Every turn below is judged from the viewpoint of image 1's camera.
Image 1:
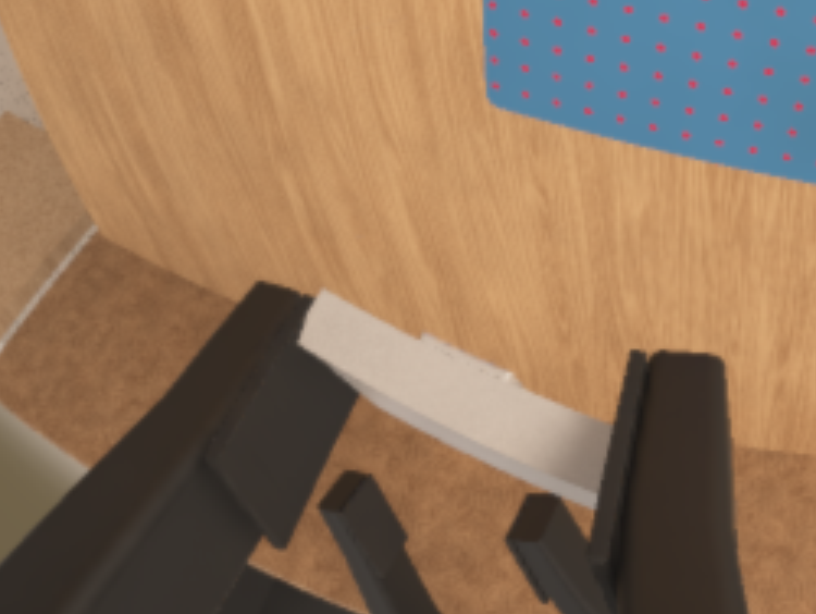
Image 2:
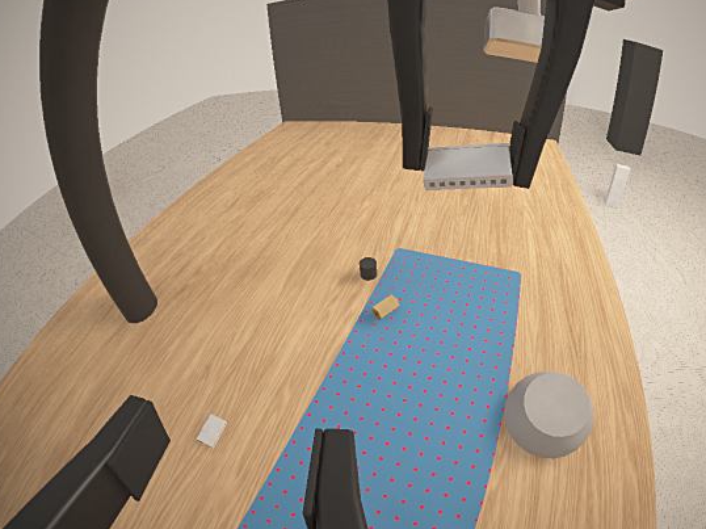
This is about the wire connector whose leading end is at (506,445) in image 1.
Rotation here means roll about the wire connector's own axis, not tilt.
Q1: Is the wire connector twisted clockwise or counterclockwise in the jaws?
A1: clockwise
